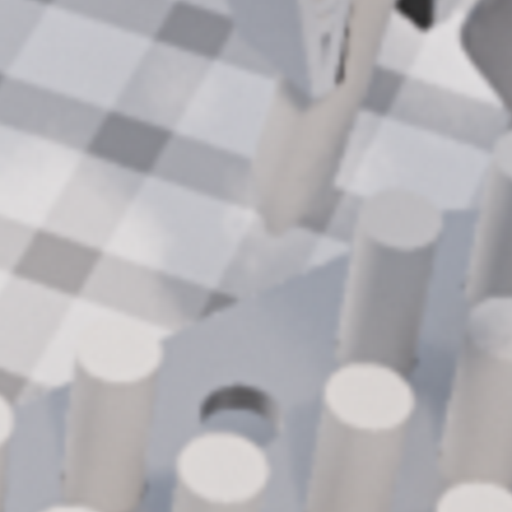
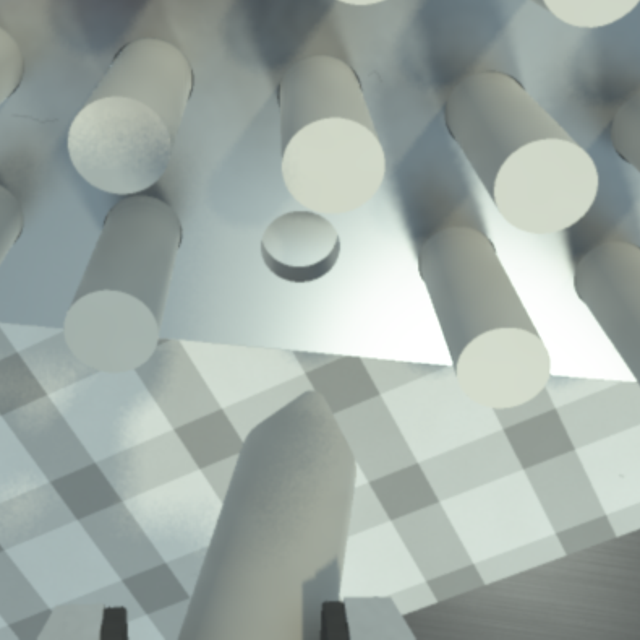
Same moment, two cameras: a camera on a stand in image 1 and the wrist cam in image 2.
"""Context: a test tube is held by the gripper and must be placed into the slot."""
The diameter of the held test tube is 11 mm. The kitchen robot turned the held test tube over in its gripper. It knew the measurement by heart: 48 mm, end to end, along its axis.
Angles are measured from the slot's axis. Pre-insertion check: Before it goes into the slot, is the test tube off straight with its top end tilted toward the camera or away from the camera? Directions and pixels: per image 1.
Its top end is tilted 7.9° away from the camera.

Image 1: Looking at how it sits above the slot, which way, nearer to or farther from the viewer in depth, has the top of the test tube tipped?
Away from the viewer

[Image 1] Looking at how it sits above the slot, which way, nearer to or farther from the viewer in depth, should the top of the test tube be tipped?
Toward the viewer

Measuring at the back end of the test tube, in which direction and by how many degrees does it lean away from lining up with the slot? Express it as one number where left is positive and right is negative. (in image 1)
-7.4°
